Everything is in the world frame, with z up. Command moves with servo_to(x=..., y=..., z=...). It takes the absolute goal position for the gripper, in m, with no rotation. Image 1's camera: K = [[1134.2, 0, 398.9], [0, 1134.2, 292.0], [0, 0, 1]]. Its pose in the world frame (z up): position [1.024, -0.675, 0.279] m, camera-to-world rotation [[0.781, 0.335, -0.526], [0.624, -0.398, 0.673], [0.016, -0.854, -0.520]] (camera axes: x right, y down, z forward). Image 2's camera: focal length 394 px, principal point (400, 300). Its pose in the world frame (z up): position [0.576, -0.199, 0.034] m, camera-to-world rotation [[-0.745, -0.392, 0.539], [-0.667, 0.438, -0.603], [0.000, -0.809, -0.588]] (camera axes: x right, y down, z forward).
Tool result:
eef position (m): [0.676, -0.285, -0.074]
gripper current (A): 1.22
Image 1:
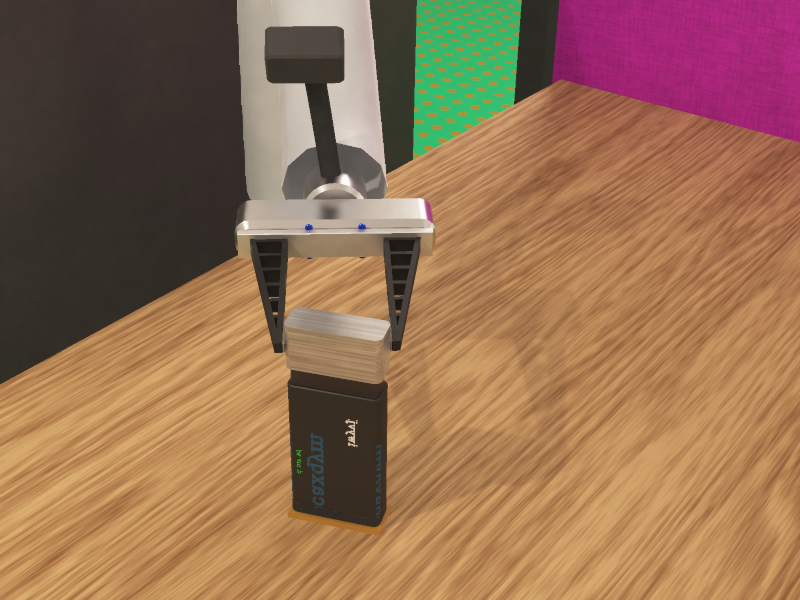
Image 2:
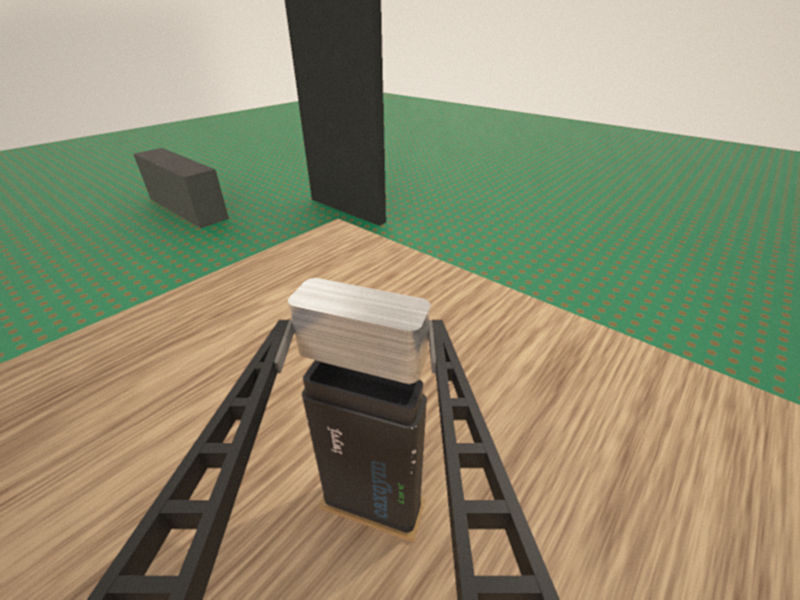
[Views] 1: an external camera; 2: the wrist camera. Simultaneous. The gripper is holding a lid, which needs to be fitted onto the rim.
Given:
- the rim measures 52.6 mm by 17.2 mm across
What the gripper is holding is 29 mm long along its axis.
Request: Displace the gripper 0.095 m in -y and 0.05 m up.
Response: servo_to(x=0.676, y=-0.380, z=-0.024)
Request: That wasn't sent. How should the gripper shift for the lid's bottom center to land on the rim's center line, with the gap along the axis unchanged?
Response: servo_to(x=0.670, y=-0.279, z=-0.074)
